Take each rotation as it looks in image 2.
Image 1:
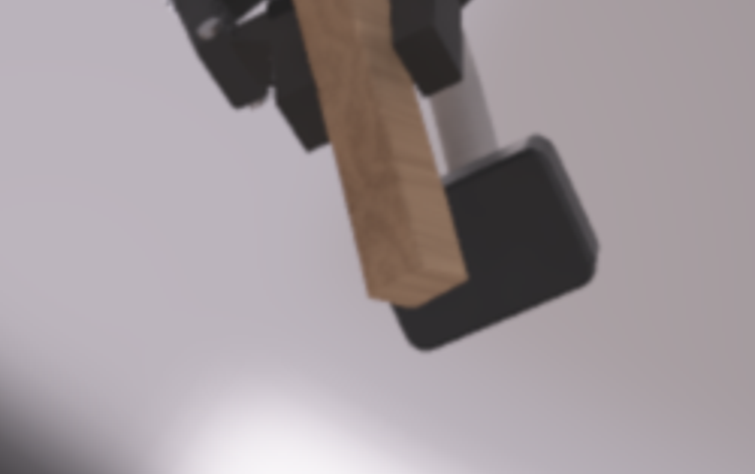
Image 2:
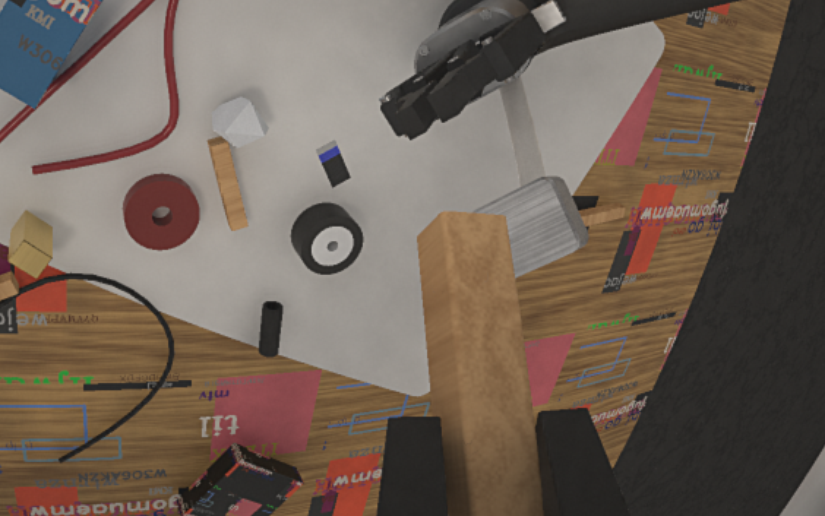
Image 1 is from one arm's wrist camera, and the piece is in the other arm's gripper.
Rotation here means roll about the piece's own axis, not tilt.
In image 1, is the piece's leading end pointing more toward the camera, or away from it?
Toward

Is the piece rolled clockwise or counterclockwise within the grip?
Clockwise

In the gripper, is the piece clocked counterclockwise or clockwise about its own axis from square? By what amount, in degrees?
20° clockwise
